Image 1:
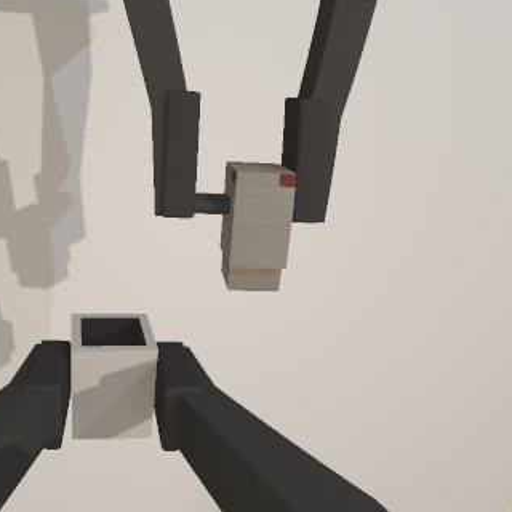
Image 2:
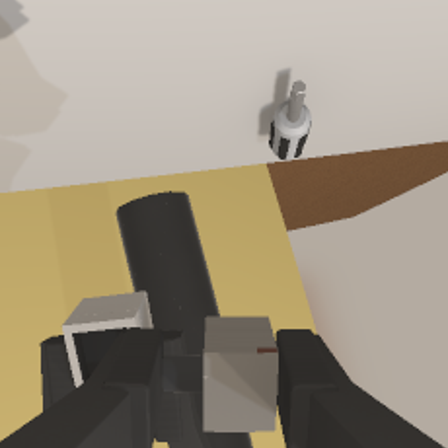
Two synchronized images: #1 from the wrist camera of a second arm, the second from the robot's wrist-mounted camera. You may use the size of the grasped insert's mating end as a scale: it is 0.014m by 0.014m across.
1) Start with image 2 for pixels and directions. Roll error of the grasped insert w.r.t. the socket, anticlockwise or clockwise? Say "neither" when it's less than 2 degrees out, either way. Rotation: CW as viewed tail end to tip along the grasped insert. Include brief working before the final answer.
Across its tip, its midline runs from (210, 341) to (261, 341)
Matched to the socket, that would run from (210, 345) to (261, 337)
So it's rolled about 9° clockwise
Final answer: Clockwise
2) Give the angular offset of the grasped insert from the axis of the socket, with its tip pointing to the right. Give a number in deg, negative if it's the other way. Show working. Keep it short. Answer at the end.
Tip at (235, 341)
30 mm back along its center line: (240, 390)
If it were straight, that would be at (240, 390)
The difference has a component of 0.0 px to the right
At about 4.71 px/mm, that's 0.0 / 4.71 = 0.0 mm
Its tail end leans asin(0.0 / 30) = 0° that way
Final answer: 0
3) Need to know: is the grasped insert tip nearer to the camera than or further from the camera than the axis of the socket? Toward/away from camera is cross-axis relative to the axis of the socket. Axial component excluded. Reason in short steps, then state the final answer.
Image 2: tip at (235, 341), socket at (104, 356)
Image 1: tip at (248, 281), socket at (111, 331)
Let g be the gap along the axis, d the offset away from image 2's camera, and s the offset to the right in image 2
s ≈ 33.6 mm
In image 2 it looks -17.8 mm out along the axis: 0.41 g + 0.89 d - 0.21 s = -17.8
In image 1 it looks 13.7 mm out along the axis: 0.89 g - 0.44 d - 0.13 s = 13.7
Solving: g = 11.7 mm, d = -17.4 mm
Final answer: Nearer
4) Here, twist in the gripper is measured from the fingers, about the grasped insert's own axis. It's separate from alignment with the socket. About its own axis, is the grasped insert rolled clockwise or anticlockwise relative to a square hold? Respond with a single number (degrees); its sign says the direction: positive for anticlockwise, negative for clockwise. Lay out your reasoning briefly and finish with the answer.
Across its tip, its midline runs from (210, 341) to (261, 341)
Square in the fingers, that would run from (210, 341) to (261, 341)
So it's rolled about 0°
Final answer: 0
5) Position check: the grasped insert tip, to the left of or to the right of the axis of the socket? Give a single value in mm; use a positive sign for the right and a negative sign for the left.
33.6
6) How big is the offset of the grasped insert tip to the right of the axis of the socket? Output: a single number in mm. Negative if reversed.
33.6
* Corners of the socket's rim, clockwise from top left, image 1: (81, 318), (138, 317), (145, 344), (82, 345)
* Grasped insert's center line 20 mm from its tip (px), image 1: (255, 211)
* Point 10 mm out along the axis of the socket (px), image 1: (113, 296)
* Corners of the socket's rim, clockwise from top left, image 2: (72, 333), (126, 328), (137, 378), (84, 384)
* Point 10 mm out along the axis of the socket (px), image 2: (98, 370)
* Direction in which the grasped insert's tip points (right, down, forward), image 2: [0.00, -0.03, 1.00]
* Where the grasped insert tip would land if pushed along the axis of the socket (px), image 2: (234, 327)
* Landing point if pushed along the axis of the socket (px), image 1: (243, 320)
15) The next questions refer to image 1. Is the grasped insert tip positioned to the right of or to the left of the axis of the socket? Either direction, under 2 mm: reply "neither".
Right
